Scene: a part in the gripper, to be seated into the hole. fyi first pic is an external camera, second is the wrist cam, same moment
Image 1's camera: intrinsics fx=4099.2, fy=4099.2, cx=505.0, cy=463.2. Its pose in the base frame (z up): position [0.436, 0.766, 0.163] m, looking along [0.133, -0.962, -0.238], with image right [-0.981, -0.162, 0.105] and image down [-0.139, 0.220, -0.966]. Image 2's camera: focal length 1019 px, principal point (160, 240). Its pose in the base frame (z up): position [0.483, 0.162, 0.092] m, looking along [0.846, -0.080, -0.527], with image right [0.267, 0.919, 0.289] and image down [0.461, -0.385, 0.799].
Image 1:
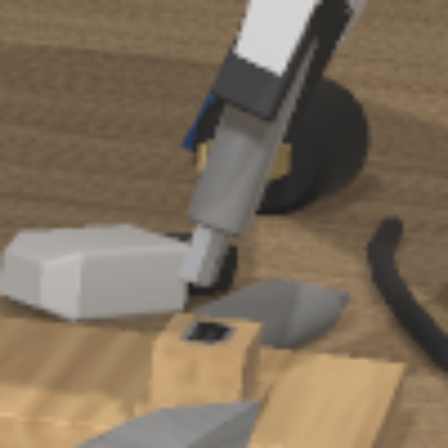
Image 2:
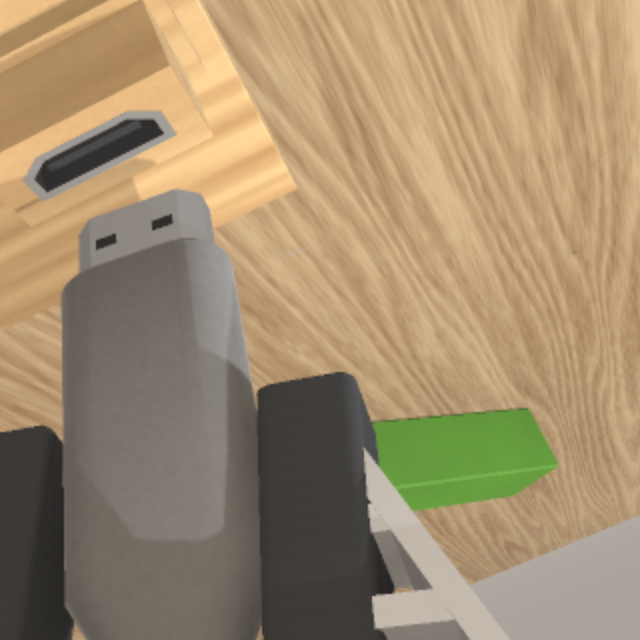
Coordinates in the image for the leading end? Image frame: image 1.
(197, 280)

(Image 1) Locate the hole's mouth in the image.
(209, 332)

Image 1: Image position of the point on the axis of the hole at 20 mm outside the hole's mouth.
(220, 207)

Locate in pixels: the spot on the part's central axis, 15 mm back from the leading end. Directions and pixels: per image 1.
(229, 190)

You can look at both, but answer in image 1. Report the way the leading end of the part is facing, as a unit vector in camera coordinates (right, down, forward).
[-0.34, 0.93, 0.11]

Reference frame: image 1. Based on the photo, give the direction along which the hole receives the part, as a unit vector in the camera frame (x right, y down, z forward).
[-0.10, 0.97, 0.24]

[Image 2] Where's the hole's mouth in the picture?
(95, 151)

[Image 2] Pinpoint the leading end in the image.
(140, 215)

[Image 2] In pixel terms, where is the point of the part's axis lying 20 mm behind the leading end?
(153, 370)

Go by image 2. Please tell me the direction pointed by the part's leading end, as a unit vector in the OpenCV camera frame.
[-0.08, -0.73, 0.68]

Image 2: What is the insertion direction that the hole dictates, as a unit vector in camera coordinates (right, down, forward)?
[-0.29, -0.80, 0.53]

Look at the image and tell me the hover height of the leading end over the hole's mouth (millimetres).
8.4

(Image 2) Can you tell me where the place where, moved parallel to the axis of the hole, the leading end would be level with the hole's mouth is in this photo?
(118, 155)

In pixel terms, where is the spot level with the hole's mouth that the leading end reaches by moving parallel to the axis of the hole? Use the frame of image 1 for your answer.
(192, 333)

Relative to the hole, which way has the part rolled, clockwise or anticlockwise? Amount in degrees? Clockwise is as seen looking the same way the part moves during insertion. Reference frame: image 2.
1° clockwise

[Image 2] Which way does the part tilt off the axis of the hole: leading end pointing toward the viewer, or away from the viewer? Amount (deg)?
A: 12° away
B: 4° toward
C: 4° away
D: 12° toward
A

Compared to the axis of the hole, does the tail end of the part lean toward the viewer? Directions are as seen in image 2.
Yes

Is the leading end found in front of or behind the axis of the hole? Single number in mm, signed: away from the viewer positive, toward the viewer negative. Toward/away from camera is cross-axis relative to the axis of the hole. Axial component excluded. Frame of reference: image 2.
+2.0

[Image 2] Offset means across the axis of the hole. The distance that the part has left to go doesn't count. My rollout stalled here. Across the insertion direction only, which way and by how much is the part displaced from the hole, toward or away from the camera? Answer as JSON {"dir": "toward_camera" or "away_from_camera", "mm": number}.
{"dir": "away_from_camera", "mm": 2.0}
